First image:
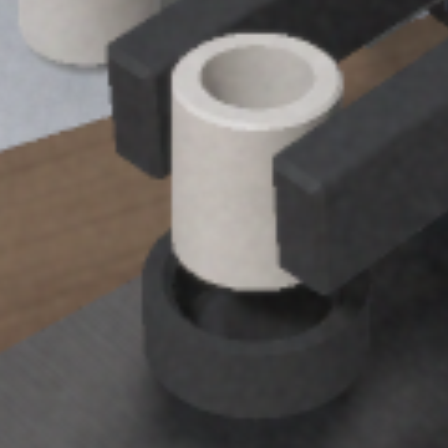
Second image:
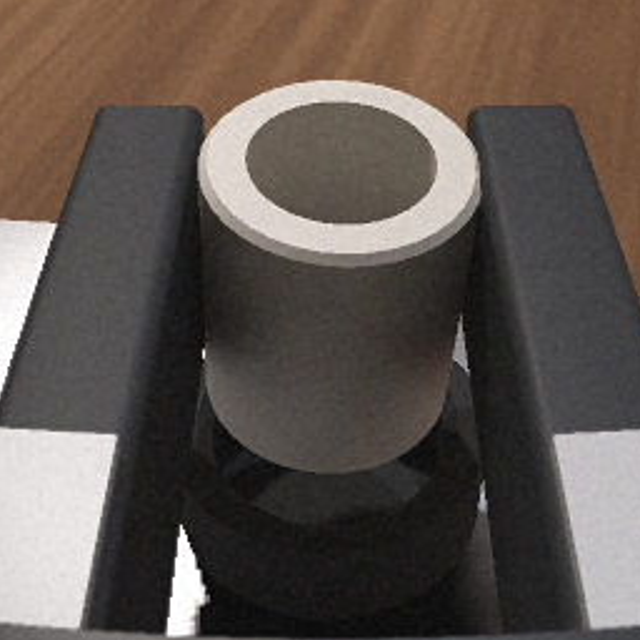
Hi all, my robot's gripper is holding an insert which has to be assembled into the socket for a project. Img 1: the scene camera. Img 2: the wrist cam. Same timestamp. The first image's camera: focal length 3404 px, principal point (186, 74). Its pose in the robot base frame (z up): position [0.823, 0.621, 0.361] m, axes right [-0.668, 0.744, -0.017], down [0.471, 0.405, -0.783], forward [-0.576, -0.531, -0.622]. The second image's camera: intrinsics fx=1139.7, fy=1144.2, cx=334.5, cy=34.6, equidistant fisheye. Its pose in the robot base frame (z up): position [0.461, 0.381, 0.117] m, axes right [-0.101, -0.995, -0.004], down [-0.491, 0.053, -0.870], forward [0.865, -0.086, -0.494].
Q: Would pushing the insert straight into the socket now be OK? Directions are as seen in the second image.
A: Not yet. Swing the insert's top 3° left and 4° away from the camera, pivoting on its lower end. Then guide it straight in.
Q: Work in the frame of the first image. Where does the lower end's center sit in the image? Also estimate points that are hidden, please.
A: (255, 239)
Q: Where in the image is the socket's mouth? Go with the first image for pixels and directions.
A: (256, 277)
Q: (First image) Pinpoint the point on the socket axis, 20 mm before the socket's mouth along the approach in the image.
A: (255, 173)
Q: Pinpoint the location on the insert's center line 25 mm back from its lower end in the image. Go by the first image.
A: (257, 98)
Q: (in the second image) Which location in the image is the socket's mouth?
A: (327, 423)
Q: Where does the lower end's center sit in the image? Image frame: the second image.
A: (326, 375)
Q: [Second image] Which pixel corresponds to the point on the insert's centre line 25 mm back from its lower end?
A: (339, 191)
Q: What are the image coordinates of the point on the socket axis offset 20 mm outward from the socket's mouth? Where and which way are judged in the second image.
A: (325, 284)
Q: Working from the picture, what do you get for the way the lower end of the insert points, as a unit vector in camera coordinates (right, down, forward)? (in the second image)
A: [-0.05, 0.84, 0.55]
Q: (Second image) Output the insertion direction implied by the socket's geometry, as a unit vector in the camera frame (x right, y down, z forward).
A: [0.00, 0.87, 0.49]
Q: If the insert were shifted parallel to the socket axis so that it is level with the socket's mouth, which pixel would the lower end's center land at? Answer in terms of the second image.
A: (327, 422)
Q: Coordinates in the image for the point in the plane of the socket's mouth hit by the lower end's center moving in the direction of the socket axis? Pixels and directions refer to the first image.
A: (256, 277)
